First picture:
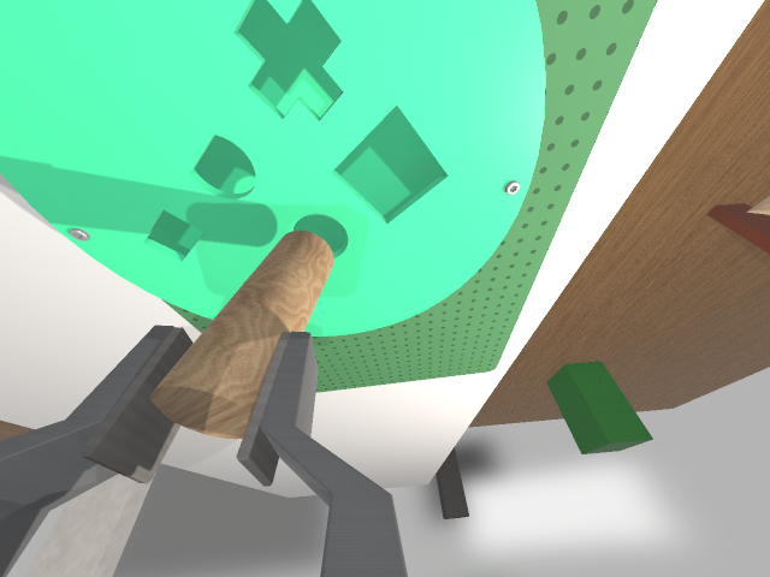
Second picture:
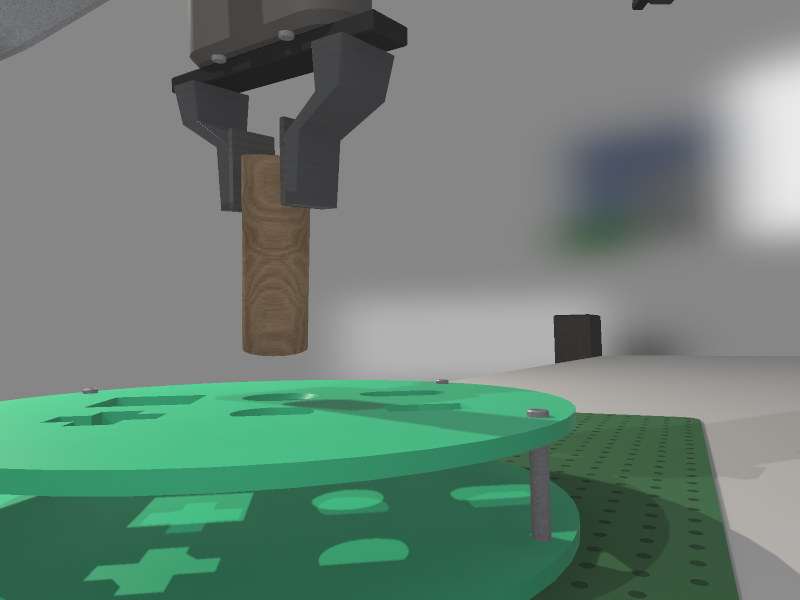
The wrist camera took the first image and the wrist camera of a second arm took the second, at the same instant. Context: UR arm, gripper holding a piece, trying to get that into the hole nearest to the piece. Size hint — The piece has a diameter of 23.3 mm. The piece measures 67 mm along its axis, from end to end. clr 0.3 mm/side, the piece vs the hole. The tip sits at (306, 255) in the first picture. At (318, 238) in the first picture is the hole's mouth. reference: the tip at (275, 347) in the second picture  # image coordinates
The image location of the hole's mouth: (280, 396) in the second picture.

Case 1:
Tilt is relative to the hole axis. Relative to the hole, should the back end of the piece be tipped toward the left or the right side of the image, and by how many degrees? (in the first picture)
Toward the right side, 12 degrees

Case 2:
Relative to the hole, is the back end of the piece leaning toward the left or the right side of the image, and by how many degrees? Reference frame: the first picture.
Toward the left side, 12 degrees

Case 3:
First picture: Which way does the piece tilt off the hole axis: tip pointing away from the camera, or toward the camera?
away

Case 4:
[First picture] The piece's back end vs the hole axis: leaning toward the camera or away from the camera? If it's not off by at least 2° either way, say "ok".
toward

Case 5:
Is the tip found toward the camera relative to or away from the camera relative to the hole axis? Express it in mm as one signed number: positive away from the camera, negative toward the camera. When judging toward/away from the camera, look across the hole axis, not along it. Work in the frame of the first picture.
-4
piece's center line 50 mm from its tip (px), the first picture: (246, 353)
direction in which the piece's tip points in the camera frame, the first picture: [0.10, -0.62, 0.78]
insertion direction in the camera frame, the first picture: [-0.07, -0.74, 0.67]
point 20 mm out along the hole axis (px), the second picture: (280, 342)
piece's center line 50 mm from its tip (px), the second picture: (276, 208)
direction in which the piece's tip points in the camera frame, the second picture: [-0.04, 0.99, 0.16]
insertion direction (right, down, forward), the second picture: [0.01, 1.00, -0.07]
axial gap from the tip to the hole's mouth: 18 mm
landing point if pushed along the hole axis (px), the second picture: (275, 398)
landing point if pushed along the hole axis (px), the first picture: (311, 229)

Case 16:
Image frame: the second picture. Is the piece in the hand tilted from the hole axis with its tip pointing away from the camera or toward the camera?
away

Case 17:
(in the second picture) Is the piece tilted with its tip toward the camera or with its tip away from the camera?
It's tilted 14° with its tip away from the camera.
